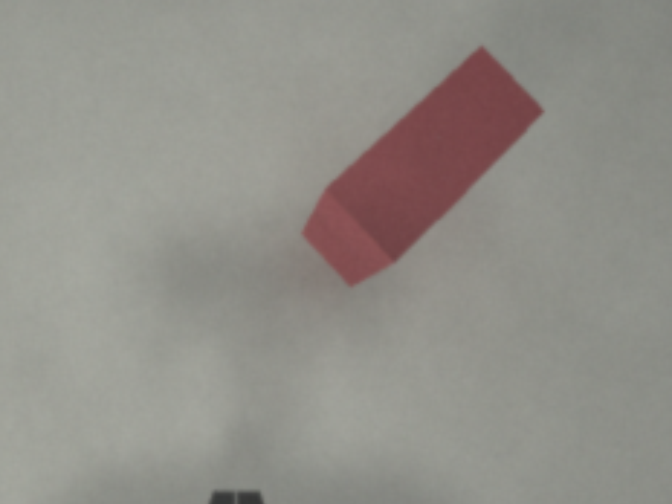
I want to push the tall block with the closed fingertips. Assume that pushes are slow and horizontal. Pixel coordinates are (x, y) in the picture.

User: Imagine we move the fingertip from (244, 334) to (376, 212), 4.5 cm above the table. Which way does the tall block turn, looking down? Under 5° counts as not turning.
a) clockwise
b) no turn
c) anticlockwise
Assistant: b
